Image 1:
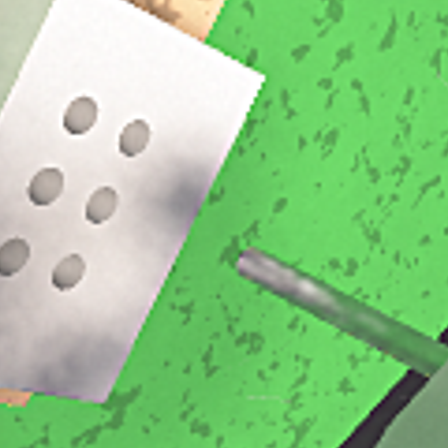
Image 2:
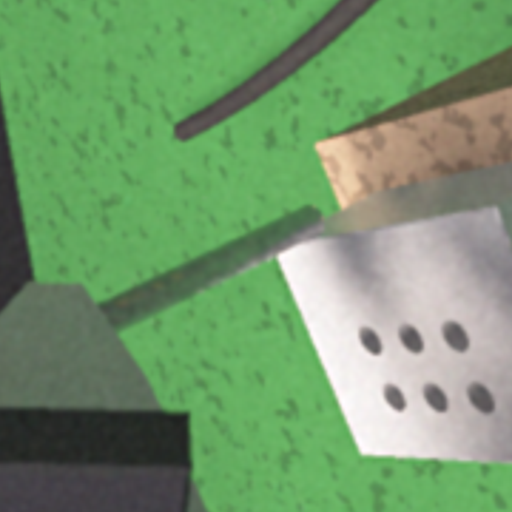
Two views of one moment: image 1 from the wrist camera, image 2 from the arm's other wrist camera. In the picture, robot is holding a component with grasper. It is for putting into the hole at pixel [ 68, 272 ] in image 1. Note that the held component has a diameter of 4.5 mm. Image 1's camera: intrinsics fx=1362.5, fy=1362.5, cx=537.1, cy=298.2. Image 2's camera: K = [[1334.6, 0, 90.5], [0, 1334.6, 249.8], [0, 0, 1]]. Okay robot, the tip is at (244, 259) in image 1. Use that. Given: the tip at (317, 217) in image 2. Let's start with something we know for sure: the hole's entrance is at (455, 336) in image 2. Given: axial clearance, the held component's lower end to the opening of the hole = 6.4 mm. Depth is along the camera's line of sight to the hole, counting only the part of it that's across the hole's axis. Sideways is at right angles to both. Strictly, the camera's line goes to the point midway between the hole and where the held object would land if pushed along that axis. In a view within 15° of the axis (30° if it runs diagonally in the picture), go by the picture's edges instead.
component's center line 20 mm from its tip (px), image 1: (357, 319)
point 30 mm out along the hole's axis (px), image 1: (238, 379)
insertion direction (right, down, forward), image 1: [-0.79, -0.41, 0.45]
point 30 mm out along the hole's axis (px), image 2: (288, 440)
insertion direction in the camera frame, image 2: [0.81, -0.40, 0.43]
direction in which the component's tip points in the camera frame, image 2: [0.83, -0.38, 0.41]
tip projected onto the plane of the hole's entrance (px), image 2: (351, 199)
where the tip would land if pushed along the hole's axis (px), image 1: (212, 241)
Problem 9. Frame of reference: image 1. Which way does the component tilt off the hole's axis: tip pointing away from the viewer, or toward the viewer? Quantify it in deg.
toward, 1 degree
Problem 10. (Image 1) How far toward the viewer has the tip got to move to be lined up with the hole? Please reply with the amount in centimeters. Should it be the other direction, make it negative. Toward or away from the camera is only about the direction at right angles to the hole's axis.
1.9
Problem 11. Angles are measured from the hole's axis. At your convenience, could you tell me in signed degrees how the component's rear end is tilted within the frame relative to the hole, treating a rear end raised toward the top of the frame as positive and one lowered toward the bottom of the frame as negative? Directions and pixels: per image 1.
+2°
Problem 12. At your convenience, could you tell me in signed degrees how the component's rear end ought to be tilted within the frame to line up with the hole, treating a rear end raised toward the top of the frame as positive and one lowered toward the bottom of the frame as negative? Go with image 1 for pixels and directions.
-2°
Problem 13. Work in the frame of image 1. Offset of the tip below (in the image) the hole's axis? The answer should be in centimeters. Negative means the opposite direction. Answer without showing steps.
-1.3
